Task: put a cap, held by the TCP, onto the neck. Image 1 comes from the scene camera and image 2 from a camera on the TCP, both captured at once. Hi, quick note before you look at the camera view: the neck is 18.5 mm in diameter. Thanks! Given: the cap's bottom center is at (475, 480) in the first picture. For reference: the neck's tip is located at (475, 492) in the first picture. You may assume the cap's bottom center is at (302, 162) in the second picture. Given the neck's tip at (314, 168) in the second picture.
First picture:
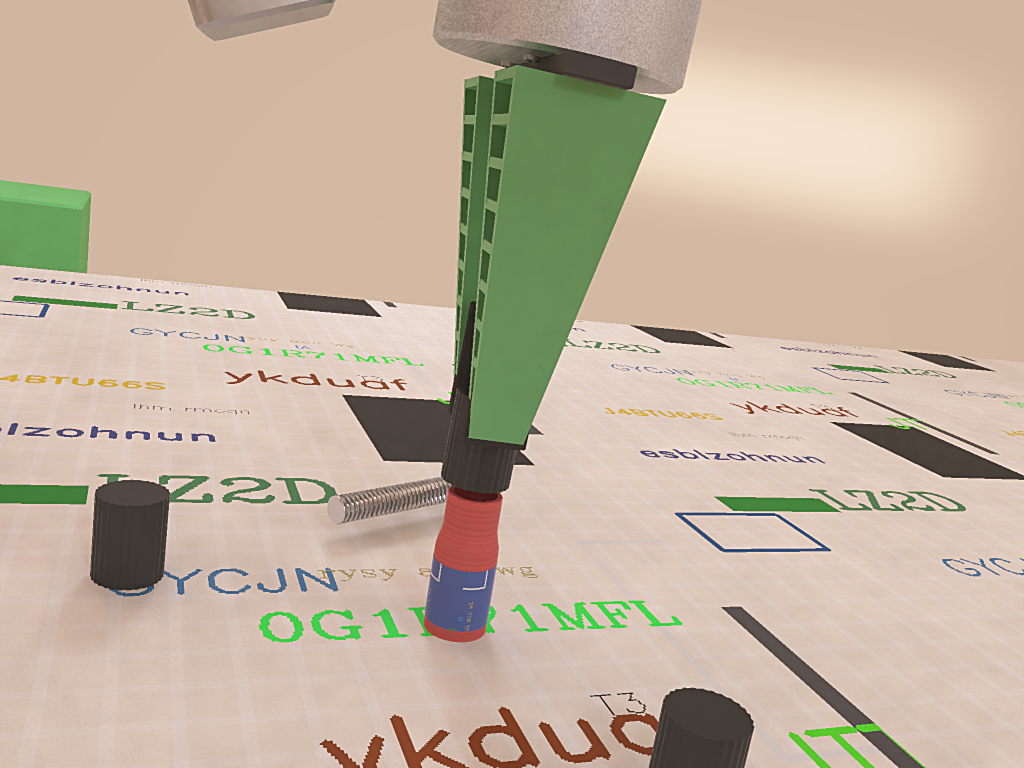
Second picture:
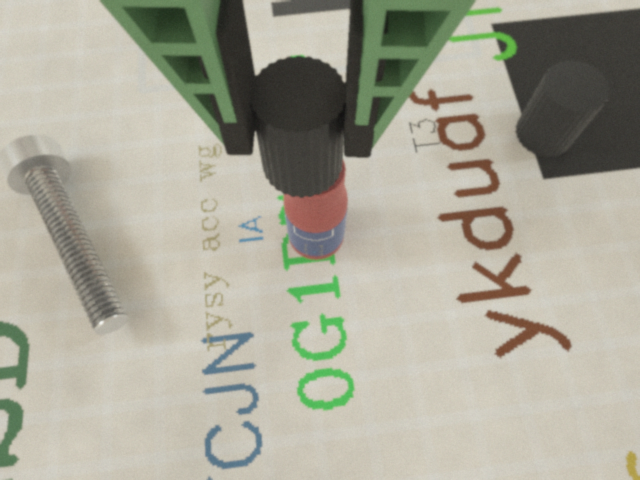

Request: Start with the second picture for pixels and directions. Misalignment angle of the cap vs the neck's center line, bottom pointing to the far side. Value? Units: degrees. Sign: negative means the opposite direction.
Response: -2
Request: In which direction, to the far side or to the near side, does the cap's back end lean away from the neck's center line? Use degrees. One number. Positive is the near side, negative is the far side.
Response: -2
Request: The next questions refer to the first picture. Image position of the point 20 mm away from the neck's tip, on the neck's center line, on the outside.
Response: (484, 436)
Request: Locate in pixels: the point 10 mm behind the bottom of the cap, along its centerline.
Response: (480, 452)
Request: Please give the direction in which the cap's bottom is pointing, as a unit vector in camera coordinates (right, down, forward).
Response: [-0.20, 0.96, 0.22]
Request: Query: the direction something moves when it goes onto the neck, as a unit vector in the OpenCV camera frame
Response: [-0.16, 0.96, 0.23]
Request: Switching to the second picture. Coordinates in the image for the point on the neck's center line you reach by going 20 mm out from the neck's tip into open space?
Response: (314, 129)
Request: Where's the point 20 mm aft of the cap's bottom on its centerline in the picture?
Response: (299, 119)
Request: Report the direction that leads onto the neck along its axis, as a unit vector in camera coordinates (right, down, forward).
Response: [0.01, 0.38, 0.92]
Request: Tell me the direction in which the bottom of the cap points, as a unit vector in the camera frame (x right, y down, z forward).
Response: [0.01, 0.42, 0.91]
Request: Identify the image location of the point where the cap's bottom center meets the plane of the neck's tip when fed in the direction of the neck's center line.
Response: (302, 168)
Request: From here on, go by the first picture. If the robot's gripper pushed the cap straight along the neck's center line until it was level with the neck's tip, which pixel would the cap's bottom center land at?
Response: (473, 488)
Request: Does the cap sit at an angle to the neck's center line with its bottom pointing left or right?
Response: Left
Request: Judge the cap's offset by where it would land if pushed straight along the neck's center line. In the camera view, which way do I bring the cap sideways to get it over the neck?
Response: To the right
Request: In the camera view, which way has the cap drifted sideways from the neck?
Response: To the left
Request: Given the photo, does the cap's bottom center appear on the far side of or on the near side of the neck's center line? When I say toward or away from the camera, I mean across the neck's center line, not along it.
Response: Far side
